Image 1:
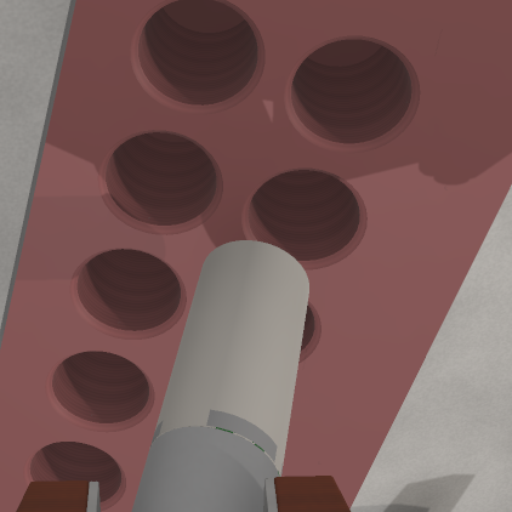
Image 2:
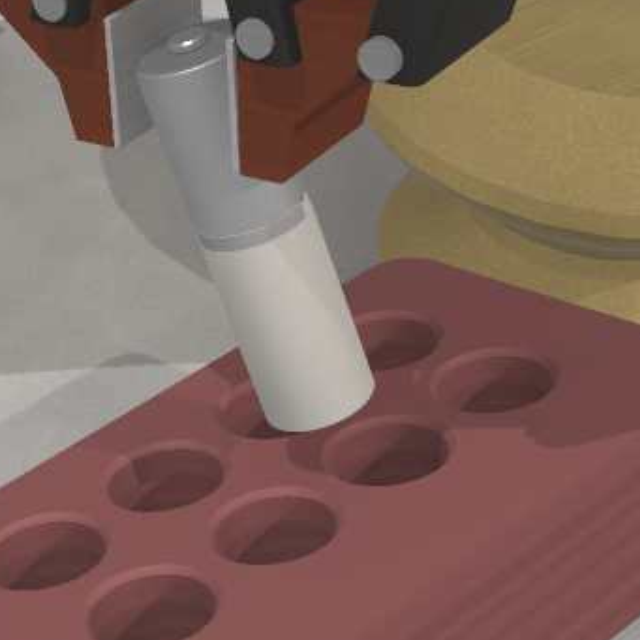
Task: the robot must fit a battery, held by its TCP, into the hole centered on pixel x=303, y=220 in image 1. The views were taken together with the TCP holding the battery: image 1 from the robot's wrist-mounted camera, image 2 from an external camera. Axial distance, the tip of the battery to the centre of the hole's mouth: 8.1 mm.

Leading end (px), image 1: [255, 279]
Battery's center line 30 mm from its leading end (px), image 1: [210, 483]
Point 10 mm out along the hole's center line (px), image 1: [306, 268]
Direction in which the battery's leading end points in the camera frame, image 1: [0.22, -0.51, 0.83]
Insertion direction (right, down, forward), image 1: [0.08, -0.44, 0.89]
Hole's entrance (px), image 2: [388, 449]
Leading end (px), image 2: [320, 401]
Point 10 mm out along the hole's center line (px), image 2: [378, 381]
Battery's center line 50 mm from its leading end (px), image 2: [190, 45]
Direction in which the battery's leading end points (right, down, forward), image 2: [0.33, 0.83, 0.44]
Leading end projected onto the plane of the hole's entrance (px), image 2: [329, 455]
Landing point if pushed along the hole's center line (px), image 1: [256, 240]

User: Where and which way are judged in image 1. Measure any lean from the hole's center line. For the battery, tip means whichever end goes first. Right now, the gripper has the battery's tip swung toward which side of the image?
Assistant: Right

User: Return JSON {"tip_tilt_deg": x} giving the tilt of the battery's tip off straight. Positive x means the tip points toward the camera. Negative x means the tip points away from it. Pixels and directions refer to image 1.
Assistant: {"tip_tilt_deg": 4.7}

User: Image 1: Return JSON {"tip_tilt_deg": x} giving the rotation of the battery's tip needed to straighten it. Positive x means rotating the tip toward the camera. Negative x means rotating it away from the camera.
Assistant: {"tip_tilt_deg": -4.7}

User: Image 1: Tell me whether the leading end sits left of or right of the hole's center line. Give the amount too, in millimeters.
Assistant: Left, 6.6 mm

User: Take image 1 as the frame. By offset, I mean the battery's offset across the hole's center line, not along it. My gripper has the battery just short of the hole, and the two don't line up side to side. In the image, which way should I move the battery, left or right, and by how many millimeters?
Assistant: Right, 6.6 mm

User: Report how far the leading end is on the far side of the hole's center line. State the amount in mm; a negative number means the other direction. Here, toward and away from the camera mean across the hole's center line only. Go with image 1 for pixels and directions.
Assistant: 3.4

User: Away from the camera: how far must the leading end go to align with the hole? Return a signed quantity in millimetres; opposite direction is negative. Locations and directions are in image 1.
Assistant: -3.4

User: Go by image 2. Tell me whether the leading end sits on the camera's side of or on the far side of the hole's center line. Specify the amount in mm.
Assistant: Far side, 0.5 mm
